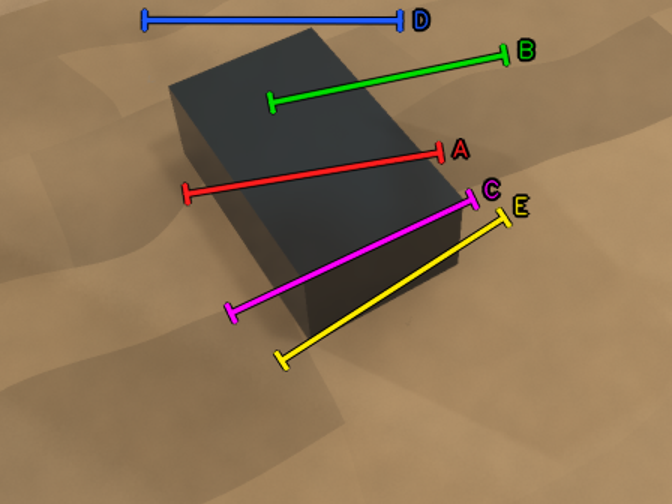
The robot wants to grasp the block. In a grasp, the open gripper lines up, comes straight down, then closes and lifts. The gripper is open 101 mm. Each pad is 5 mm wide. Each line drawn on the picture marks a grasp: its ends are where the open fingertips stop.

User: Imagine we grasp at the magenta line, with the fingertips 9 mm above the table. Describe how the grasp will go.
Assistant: It's held firmly, and lifts cleanly.
